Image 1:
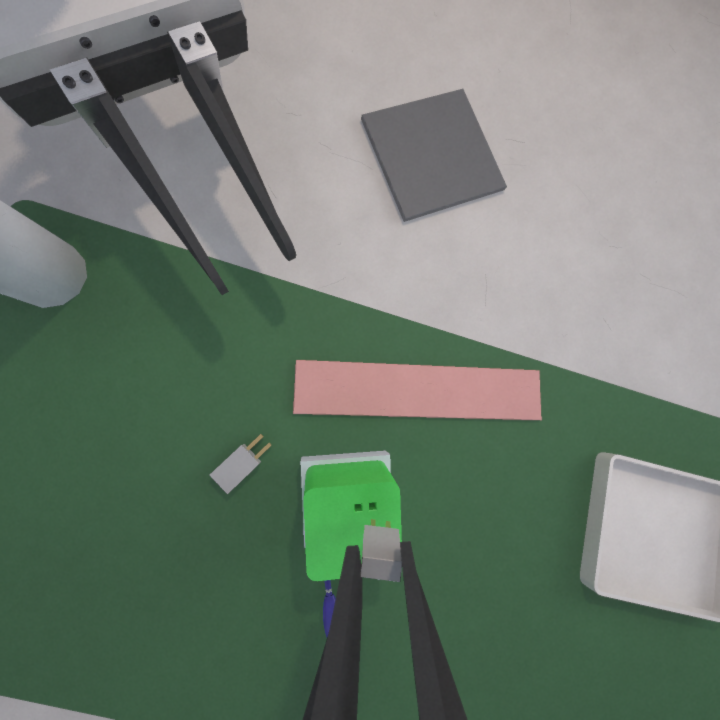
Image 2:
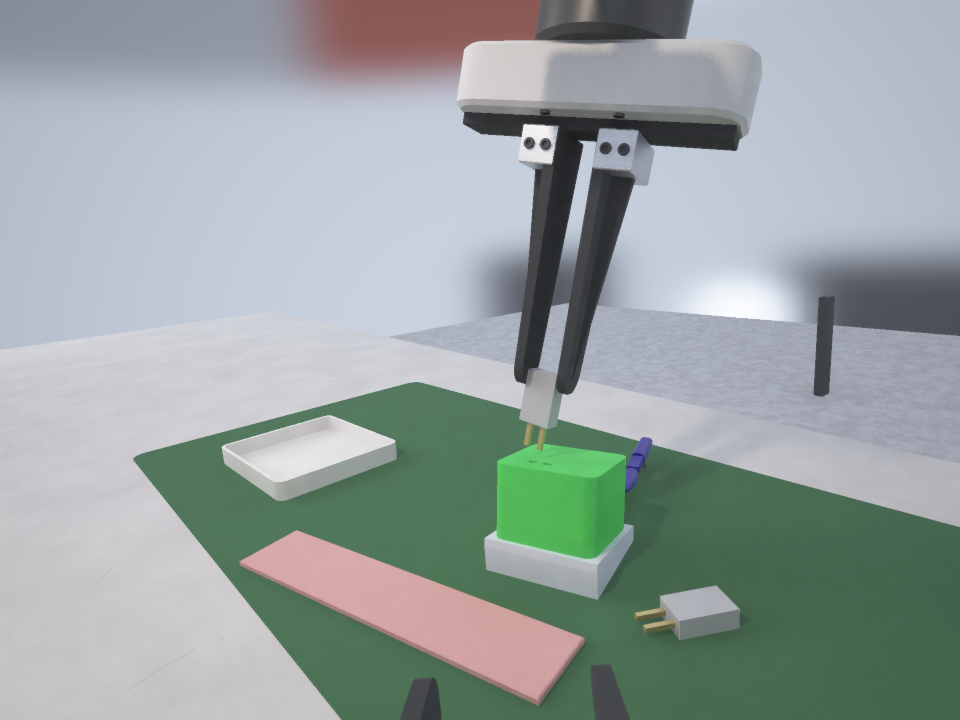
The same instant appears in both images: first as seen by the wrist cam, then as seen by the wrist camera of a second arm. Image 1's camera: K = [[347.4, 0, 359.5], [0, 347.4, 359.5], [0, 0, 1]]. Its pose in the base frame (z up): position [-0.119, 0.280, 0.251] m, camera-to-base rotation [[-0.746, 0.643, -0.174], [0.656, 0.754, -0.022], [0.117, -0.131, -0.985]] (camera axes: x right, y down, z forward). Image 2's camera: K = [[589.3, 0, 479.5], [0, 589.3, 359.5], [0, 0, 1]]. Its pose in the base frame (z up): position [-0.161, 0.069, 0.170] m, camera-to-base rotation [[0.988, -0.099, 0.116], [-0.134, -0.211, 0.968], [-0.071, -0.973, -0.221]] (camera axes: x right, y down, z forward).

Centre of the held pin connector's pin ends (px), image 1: (380, 522)
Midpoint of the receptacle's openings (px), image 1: (365, 507)
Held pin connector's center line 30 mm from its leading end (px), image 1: (381, 555)
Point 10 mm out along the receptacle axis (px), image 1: (368, 515)
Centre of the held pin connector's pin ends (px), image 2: (533, 447)
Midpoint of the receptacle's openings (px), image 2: (540, 462)
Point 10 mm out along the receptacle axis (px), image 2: (540, 442)
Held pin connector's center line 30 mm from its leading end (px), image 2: (543, 391)
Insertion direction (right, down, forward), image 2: [-0.01, 1.00, 0.09]
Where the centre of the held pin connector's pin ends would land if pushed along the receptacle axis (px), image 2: (532, 457)
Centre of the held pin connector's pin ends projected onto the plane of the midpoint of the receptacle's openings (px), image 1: (378, 517)

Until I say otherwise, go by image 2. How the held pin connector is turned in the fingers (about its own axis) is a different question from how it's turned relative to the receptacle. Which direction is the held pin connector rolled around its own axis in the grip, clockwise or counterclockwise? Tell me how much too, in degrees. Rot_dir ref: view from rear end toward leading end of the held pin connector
Clockwise, 12°

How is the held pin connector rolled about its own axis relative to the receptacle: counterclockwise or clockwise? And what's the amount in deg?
Clockwise, 8°

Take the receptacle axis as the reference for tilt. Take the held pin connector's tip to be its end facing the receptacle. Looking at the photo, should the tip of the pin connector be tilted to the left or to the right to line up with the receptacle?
To the right.

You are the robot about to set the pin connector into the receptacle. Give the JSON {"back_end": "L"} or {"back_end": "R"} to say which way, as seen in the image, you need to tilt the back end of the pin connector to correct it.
{"back_end": "L"}

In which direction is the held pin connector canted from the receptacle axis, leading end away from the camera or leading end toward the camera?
Away

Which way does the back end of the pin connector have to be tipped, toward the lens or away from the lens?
Away from the lens

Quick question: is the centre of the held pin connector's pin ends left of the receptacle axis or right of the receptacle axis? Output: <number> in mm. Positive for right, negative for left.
-3.7

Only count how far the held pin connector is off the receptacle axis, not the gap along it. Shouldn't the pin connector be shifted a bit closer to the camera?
Yes

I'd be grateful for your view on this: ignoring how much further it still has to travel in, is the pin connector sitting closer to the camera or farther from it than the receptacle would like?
farther

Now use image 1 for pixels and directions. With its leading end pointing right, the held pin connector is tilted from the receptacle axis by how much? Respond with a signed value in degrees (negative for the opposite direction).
+10

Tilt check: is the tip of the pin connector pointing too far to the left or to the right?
right
